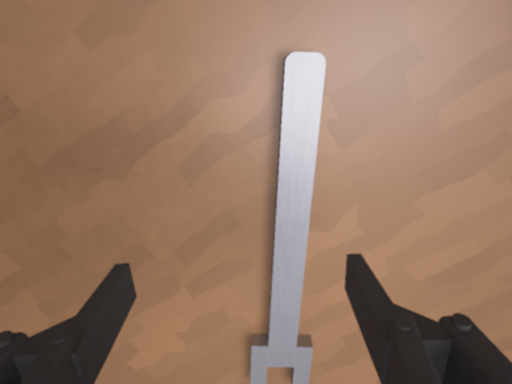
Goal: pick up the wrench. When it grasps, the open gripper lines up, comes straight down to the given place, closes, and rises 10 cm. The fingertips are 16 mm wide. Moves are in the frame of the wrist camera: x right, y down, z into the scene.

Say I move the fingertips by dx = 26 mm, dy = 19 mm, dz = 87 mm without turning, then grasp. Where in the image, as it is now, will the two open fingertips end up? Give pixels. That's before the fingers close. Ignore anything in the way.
[223, 275] and [349, 269]

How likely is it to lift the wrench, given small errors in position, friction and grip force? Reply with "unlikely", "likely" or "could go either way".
likely

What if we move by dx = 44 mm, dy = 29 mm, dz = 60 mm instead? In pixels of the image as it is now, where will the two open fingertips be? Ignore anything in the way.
[252, 304] and [396, 298]

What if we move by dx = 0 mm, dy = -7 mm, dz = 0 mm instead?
[133, 262] and [345, 253]

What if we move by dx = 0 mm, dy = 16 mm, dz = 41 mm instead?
[163, 289] and [323, 283]

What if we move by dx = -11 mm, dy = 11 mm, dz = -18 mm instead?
[80, 329] and [326, 320]
